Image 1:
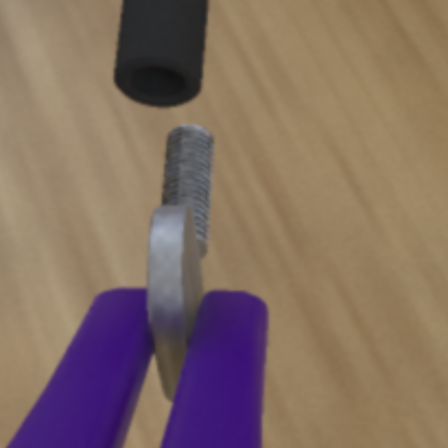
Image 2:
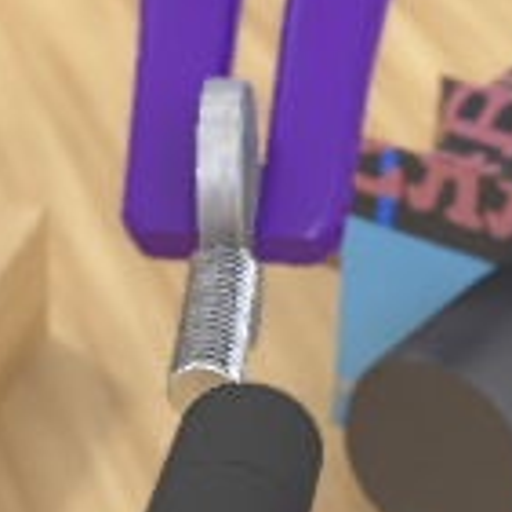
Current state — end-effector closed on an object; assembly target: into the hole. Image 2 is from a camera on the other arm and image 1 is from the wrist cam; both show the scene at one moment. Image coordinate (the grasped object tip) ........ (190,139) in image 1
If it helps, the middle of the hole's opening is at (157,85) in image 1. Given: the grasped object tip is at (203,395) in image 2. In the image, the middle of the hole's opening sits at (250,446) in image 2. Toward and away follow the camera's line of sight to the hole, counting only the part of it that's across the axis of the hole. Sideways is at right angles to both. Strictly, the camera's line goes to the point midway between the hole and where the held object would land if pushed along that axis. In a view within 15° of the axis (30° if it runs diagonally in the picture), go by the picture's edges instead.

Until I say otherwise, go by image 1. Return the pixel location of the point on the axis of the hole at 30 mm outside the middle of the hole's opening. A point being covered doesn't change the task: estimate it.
(130,347)
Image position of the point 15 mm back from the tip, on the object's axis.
(182,251)
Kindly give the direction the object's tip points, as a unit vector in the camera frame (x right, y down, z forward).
[-0.04, -0.77, 0.64]
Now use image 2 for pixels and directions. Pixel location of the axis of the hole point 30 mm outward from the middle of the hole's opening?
(304,270)
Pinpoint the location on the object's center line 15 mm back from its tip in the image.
(224,266)
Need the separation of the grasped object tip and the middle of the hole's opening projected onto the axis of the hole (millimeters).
6.8
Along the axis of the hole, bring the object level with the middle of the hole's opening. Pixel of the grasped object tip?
(186,441)
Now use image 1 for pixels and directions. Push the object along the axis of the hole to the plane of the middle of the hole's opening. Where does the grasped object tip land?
(195,84)
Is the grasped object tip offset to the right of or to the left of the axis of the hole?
right
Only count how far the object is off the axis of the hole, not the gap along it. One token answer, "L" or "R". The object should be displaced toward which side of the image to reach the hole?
L
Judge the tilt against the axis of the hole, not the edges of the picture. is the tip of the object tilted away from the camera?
yes
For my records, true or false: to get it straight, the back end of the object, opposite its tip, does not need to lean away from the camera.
False
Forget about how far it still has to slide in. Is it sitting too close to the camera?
Yes
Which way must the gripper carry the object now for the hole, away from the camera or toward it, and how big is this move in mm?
Away from the camera, 0.9 mm.
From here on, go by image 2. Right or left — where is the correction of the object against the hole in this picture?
Right
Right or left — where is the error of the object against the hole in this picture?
Left
